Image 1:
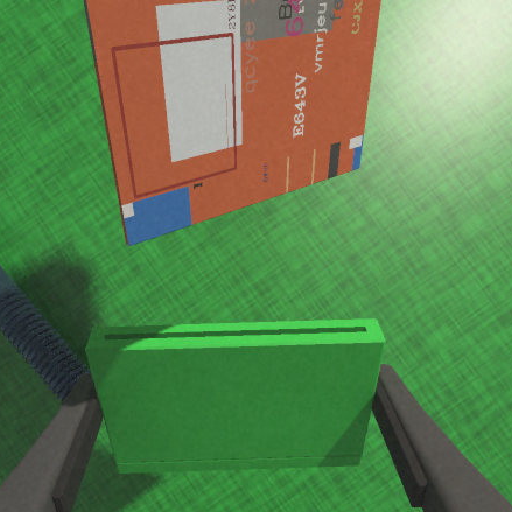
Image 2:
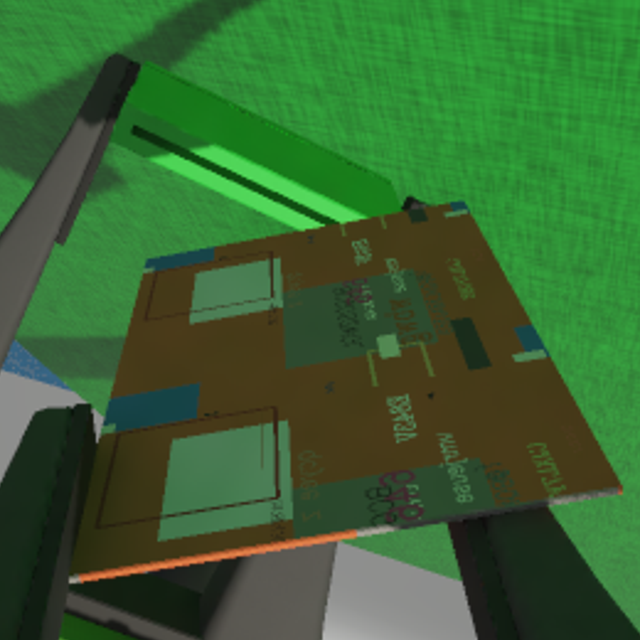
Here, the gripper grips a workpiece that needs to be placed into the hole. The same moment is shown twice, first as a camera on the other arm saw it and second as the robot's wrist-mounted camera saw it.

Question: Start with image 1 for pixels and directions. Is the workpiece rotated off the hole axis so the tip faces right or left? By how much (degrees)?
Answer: 0°
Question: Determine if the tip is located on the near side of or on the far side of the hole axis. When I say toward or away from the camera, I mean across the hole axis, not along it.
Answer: far side
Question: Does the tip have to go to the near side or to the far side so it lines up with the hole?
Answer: near side
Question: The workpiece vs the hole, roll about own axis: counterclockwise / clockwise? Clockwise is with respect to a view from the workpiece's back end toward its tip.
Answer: counterclockwise
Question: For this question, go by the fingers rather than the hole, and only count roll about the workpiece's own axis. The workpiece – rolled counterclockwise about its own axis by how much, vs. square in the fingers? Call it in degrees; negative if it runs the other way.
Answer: +10
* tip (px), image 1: (259, 201)
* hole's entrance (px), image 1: (235, 333)
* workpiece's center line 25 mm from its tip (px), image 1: (259, 41)
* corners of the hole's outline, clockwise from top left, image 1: (106, 334), (362, 326), (364, 331), (105, 339)
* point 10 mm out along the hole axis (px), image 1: (234, 292)
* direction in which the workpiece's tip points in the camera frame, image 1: [0.02, 0.78, 0.62]
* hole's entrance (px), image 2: (265, 191)
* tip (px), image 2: (303, 232)
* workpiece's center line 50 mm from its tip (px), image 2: (318, 366)
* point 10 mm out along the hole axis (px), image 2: (265, 208)
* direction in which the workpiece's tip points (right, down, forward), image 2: [-0.01, -0.45, 0.89]
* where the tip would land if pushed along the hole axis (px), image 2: (298, 184)
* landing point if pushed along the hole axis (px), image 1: (258, 321)
